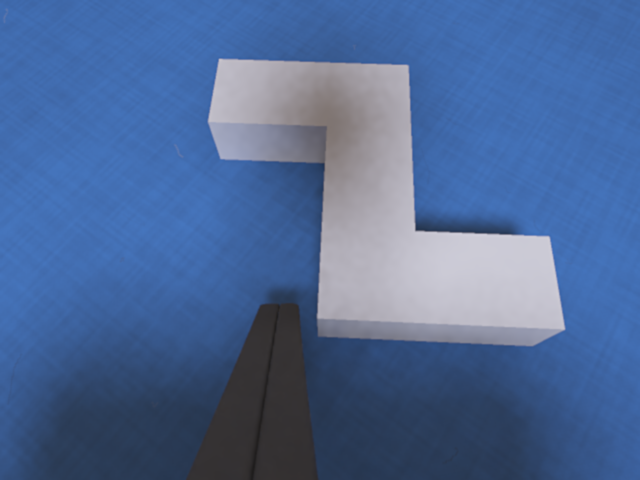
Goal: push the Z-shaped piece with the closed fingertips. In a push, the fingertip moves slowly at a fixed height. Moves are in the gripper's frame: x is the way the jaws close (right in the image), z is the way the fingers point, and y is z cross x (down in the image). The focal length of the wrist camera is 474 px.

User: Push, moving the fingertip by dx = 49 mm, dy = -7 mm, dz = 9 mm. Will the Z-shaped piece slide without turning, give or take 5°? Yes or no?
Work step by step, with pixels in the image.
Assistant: The push goes from [280, 309] to [469, 265].
In the image, it goes mostly right.
The center of mass is at [365, 193].
The push's line passes below the center of mass.
Pushing right, below the center of mass, turns it counterclockwise.
Answer: No
